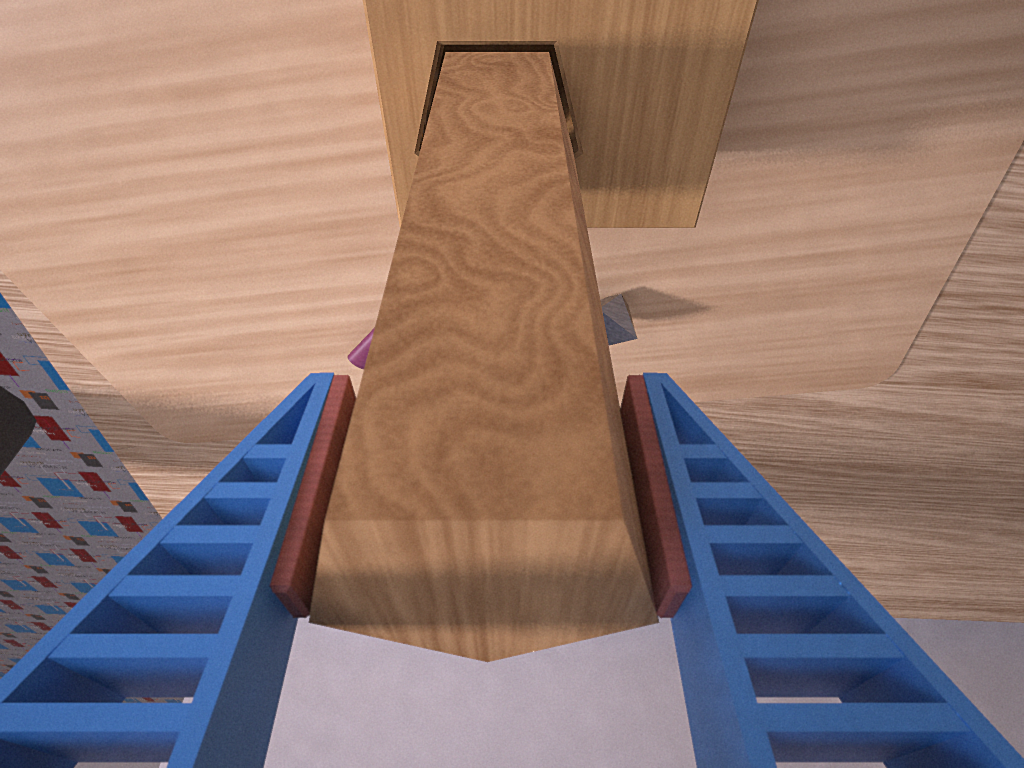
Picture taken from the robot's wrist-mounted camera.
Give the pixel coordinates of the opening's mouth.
(498, 125)
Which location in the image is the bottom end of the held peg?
(498, 124)
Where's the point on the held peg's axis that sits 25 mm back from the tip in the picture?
(496, 170)
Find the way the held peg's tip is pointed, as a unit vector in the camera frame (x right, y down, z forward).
[0.00, -0.72, 0.69]
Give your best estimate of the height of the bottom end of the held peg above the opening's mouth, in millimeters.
5
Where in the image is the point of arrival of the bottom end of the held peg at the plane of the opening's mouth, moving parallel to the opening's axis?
(498, 117)
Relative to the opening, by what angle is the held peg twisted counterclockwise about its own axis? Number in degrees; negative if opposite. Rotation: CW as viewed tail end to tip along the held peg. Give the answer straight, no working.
0
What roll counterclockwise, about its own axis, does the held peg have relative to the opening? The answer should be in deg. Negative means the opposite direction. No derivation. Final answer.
0
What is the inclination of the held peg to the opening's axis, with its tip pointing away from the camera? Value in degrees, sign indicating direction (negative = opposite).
0
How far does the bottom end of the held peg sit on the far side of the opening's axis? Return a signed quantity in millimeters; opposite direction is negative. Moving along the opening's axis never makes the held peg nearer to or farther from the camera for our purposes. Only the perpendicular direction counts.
-2
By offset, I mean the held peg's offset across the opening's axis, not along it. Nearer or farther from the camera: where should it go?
farther
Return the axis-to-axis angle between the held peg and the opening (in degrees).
0
